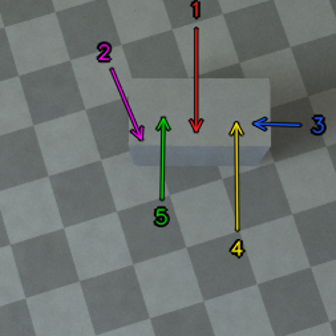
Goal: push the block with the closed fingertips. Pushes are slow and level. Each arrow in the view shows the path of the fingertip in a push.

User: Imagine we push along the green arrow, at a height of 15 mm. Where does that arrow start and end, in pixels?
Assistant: From (162, 199) to (163, 118)

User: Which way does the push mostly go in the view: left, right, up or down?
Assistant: up

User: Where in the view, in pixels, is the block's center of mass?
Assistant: (197, 125)

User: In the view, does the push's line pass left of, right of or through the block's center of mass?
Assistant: Left of it

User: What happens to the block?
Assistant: It slides, and turns clockwise by about 30° (seen from above).
